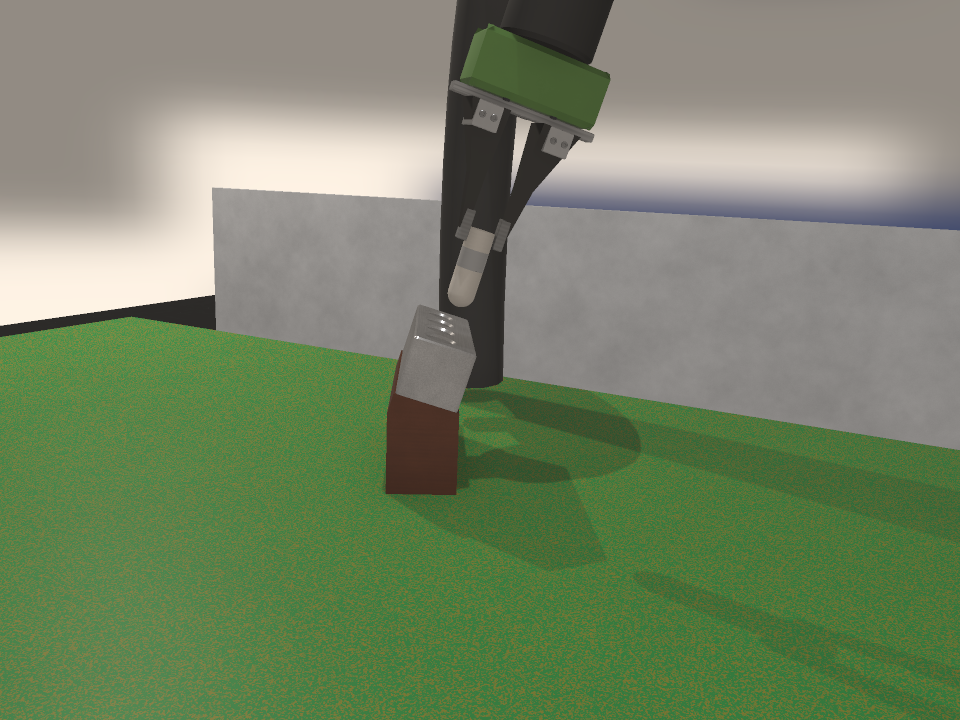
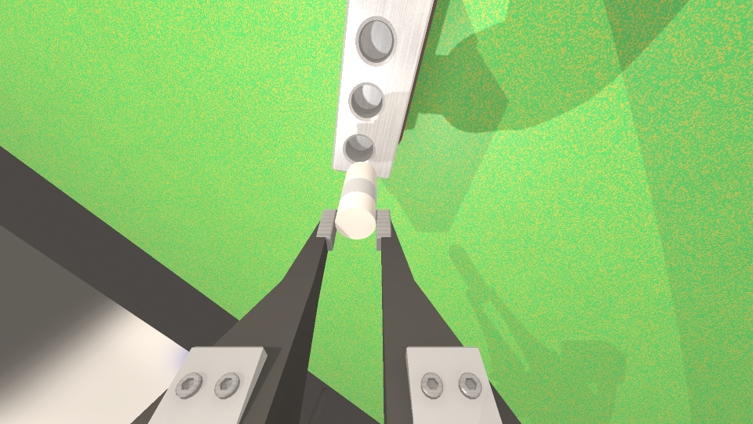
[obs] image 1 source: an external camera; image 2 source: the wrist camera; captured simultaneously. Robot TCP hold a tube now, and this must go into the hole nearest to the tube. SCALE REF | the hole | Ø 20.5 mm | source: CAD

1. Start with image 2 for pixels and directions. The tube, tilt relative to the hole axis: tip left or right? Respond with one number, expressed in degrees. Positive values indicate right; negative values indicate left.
1
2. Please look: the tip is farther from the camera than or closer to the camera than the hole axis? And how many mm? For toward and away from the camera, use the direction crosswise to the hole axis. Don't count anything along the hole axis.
2.3 mm farther
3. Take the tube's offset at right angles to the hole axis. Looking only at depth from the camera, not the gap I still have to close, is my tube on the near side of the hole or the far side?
It's on the far side.
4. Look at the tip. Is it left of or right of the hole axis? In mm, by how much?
3.9 mm right
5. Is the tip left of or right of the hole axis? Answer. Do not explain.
Right
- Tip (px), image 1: [457, 306]
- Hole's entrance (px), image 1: [440, 338]
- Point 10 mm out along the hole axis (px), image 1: [444, 325]
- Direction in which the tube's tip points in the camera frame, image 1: [-0.31, 0.93, 0.19]
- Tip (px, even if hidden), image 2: [362, 170]
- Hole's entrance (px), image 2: [359, 150]
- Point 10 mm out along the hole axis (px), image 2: [358, 156]
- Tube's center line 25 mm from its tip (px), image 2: [359, 190]
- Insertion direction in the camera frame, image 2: [0.00, -0.59, 0.81]
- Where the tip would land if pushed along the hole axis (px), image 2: [364, 154]
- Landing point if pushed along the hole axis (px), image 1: [445, 340]
